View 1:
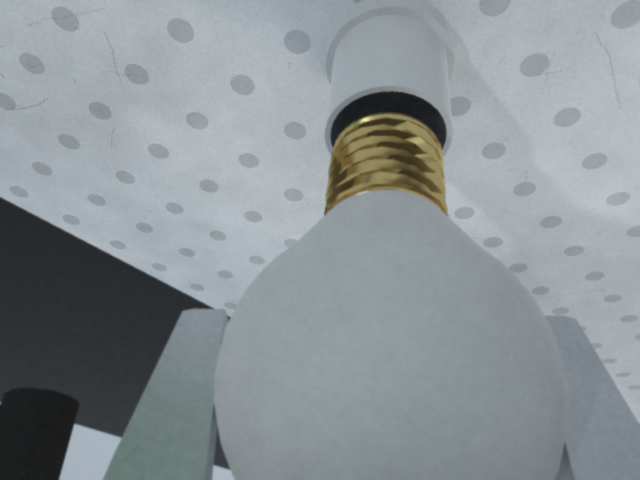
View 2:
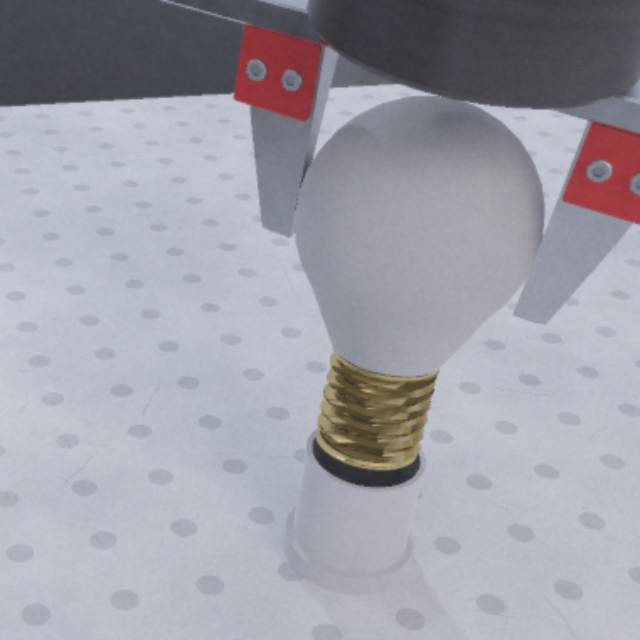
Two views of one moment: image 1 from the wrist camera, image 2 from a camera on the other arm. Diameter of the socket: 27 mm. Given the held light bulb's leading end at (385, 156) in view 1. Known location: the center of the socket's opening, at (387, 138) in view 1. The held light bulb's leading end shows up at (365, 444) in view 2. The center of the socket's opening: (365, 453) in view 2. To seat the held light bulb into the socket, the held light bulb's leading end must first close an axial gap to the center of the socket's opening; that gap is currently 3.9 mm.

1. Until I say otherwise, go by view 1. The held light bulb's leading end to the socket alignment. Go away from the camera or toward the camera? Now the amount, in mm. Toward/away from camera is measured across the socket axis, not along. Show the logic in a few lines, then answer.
View 1: leading end at (385, 156), socket at (387, 138)
View 2: leading end at (365, 444), socket at (365, 453)
Let g be the gap along the axis, d the offset away from view 1's camera, and s the offset to the right in view 1
s ≈ -0.3 mm
In view 1 it looks 4.1 mm out along the axis: 0.68 g + 0.73 d = 4.1
In view 2 it looks 2.0 mm out along the axis: 0.81 g - 0.59 d - 0.05 s = 2.0
Solving: g = 3.9 mm, d = 2.0 mm
So: toward, 2.0 mm

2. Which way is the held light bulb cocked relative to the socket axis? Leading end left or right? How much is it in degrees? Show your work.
Leading end at (385, 156)
50 mm back along its center line: (383, 342)
If it were straight, that would be at (381, 357)
The difference has a component of 1.6 px right
At about 5.82 px/mm, that's 1.6 / 5.82 = 0.3 mm
Its tail end leans asin(0.3 / 50) = 0° that way
So: 0°

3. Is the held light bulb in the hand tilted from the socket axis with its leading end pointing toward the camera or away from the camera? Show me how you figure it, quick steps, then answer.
If it were straight, the held light bulb would be seen about 45° from end-on
It's seen about 38° from end-on
Its tail end leans 45 - 38 = 7° toward the camera, so its leading end points away from the camera
So: away

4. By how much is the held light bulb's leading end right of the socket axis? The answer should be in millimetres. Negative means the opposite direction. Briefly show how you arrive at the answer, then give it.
Leading end at (385, 156), socket at (387, 138)
Gap along the axis ≈ 3.9 mm
Pushed straight in, it lands at (386, 144)
Its miss has a component of 1.2 px left
Scale that way ≈ 4.27 px/mm
Offset = 1.2 / 4.27 = 0.3 mm
So: -0.3

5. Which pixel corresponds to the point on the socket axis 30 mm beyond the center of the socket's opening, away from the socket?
(385, 242)

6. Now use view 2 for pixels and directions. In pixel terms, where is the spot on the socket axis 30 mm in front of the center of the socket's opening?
(387, 351)

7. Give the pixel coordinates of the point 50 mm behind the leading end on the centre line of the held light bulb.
(408, 254)

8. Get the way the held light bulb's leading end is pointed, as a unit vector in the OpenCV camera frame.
[-0.08, 0.86, 0.50]

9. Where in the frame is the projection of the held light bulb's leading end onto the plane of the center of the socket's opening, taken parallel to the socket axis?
(363, 457)
